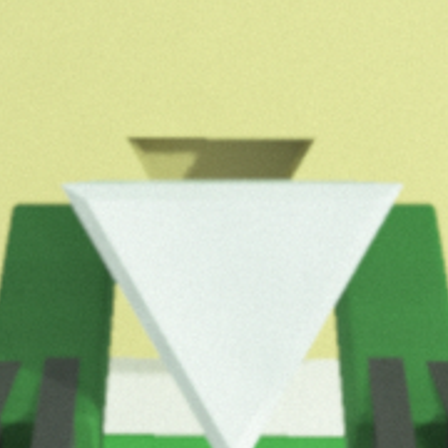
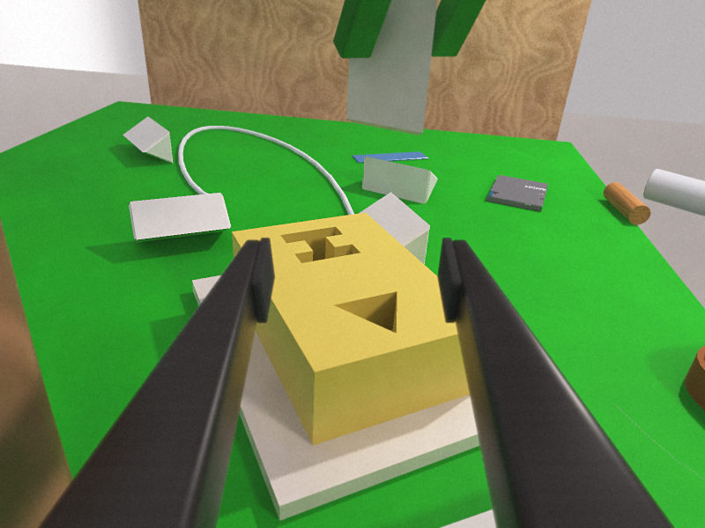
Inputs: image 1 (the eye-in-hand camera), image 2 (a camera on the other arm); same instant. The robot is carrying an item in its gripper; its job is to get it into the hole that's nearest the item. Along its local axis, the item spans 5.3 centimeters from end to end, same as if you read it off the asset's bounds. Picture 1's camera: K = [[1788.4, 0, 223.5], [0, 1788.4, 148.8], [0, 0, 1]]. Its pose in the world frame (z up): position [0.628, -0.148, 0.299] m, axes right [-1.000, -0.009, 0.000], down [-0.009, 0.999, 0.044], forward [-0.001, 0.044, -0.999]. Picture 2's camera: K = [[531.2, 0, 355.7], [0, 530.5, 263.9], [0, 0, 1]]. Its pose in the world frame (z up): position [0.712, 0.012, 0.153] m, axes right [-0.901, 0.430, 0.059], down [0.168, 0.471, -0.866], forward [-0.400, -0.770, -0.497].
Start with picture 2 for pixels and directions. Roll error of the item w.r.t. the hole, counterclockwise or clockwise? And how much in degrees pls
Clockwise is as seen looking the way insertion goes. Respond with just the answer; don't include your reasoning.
counterclockwise, 1°
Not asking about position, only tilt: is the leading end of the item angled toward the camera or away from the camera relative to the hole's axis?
toward
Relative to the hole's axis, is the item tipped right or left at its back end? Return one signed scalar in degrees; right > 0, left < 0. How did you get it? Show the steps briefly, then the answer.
Leading end at [395, 125]
30 mm back along its center line: [404, 18]
If it were straight, that would be at [405, 19]
The difference has a component of 1.1 px left
At about 3.56 px/mm, that's 1.1 / 3.56 = 0.3 mm
Its back end leans asin(0.3 / 30) = 1° that way, so its leading end points right
Answer: -1
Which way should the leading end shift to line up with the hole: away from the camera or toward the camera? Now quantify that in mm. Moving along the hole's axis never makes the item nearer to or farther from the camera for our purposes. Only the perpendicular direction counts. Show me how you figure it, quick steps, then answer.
Leading end at [395, 125], hole at [375, 309]
Gap along the axis ≈ 69.6 mm
Pushed straight in, it lands at [377, 311]
Its miss has a component of 2.1 px toward the camera
Scale that way ≈ 1.52 px/mm
Offset = 2.1 / 1.52 = 1.4 mm
Answer: away, 1.4 mm
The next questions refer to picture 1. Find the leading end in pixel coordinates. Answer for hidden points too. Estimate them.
[219, 252]
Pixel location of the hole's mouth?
[220, 192]
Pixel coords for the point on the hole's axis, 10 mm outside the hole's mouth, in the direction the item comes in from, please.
[220, 197]
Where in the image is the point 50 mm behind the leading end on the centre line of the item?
[231, 281]
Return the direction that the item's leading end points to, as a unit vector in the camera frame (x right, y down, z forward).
[-0.02, 0.01, 1.00]
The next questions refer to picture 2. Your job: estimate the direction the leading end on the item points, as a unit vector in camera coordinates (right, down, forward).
[-0.05, 0.89, 0.44]
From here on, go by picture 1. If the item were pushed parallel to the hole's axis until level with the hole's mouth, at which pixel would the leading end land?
[220, 203]
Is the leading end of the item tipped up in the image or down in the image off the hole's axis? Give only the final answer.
down
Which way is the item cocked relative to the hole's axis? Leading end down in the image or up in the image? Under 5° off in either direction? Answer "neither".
neither
